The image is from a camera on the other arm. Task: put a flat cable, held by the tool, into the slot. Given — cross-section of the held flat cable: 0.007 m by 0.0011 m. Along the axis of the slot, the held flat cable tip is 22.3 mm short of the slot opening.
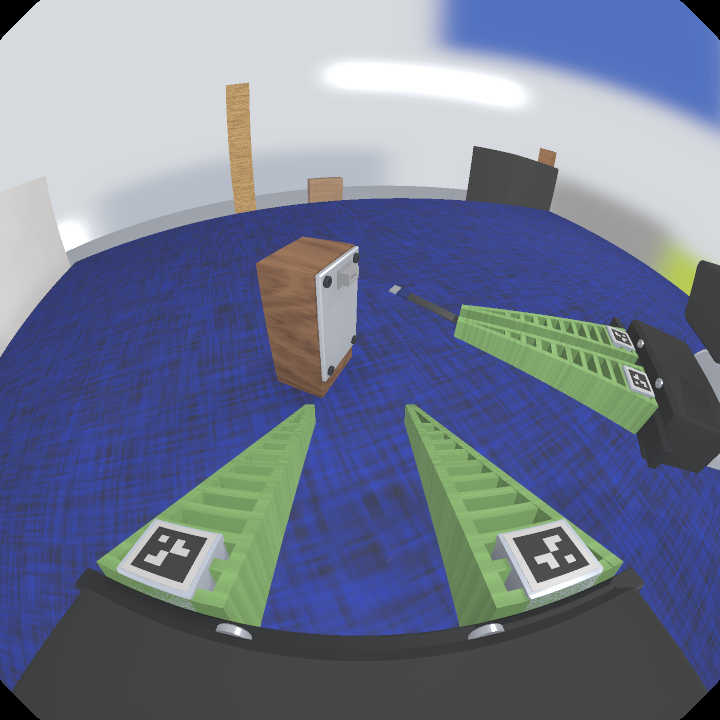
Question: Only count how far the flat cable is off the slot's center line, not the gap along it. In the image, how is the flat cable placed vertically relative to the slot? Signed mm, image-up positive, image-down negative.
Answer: -1.6 mm
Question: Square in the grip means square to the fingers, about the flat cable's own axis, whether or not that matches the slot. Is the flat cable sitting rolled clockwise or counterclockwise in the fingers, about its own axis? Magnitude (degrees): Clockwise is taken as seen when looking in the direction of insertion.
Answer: Hard to tell from this view: somewhere between 9° clockwise and 27° counterclockwise. I'd look again from closer, or from another side.
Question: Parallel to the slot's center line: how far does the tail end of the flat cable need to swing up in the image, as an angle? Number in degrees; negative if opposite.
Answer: 11
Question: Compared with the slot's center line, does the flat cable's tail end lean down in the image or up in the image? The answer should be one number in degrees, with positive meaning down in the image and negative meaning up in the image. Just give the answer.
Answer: 11
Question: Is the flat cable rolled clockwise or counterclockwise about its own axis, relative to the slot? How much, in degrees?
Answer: Hard to tell from this view: probably between 24° clockwise and 12° counterclockwise. I'd look again from closer, or from another side.
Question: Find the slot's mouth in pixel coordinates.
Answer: (353, 276)
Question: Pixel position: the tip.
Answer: (392, 288)
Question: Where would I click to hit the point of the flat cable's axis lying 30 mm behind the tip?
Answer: (442, 312)
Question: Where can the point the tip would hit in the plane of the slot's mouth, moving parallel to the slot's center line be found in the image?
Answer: (354, 279)
